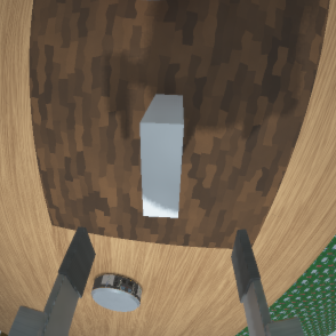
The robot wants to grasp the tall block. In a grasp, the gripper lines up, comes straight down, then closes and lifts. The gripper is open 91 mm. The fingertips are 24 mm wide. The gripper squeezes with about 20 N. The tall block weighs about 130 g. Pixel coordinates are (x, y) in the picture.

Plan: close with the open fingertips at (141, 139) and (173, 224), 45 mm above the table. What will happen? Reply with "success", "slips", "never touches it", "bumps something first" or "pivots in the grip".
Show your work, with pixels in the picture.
Way in: a finger hits the tall block at (150, 158).
Answer: bumps something first
